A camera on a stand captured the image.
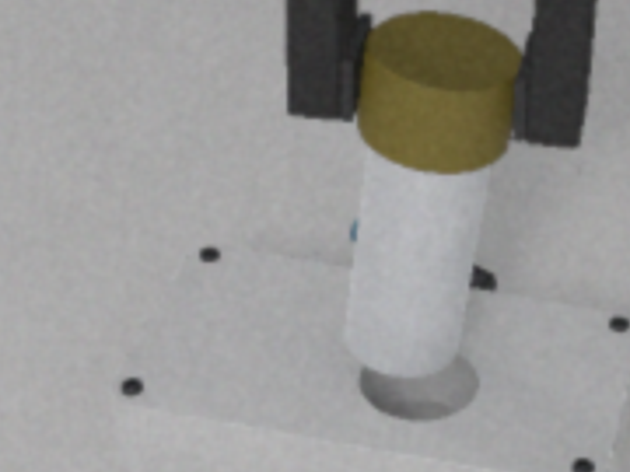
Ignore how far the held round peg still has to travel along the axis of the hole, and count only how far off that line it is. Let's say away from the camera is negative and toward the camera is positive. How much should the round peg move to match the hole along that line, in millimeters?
+9.0 mm

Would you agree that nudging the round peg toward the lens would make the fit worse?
No

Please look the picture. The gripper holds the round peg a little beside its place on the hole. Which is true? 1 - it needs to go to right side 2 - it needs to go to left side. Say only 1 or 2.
1

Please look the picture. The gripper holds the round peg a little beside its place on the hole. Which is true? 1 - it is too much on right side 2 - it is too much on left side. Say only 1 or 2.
2

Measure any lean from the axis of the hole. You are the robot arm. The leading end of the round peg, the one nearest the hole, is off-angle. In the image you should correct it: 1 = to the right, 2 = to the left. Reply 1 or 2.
1

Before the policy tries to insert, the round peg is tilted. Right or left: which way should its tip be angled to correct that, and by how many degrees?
Right, 6 degrees
